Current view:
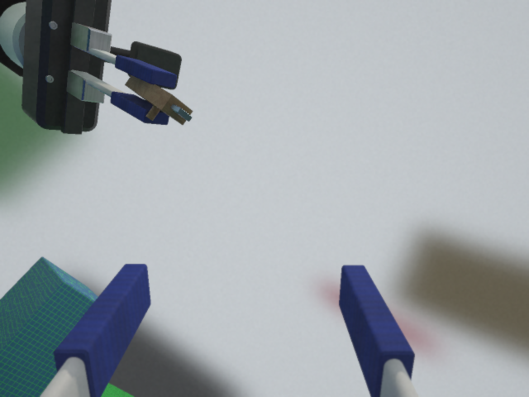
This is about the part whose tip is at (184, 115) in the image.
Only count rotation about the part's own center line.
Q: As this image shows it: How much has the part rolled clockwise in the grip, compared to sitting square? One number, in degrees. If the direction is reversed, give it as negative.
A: 26
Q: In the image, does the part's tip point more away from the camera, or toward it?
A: Toward
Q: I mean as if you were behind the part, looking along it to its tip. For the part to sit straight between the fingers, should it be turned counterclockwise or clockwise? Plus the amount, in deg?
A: 26 degrees clockwise
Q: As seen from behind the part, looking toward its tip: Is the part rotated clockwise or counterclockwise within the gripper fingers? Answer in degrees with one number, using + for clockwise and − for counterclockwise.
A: -26
